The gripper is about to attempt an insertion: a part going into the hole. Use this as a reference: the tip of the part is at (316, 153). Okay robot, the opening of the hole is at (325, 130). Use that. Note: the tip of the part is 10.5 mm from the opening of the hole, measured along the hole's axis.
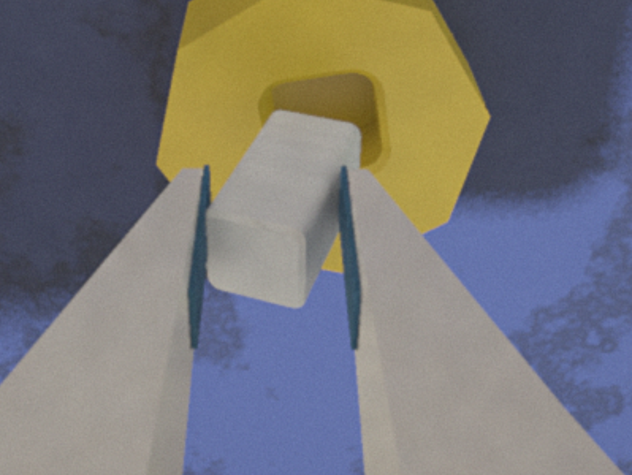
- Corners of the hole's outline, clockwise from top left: (262, 89), (373, 73), (385, 168), (280, 183)
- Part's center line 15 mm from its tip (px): (285, 205)
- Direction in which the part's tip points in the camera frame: [0.35, -0.57, 0.75]
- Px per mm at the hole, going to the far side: 4.9
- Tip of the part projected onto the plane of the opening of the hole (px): (313, 123)
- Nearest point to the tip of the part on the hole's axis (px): (328, 160)
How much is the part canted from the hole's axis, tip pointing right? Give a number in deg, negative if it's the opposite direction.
21
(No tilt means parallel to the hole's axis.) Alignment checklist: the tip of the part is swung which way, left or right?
right
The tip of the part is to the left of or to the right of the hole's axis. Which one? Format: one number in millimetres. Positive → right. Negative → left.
-2.0
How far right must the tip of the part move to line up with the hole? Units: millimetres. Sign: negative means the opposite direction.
2.0
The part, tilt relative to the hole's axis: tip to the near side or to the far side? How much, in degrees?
3° to the near side
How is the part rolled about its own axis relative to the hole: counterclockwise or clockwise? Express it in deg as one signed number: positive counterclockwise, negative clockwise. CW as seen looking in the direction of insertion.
-10
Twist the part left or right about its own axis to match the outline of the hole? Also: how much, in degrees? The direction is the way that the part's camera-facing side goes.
10° left
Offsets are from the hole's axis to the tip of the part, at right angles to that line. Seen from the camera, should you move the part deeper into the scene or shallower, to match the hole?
Deeper
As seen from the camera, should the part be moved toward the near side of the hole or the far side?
far
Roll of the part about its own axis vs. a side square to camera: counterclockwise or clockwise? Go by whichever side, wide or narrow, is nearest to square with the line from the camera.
Counterclockwise
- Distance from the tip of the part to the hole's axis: 2.5 mm
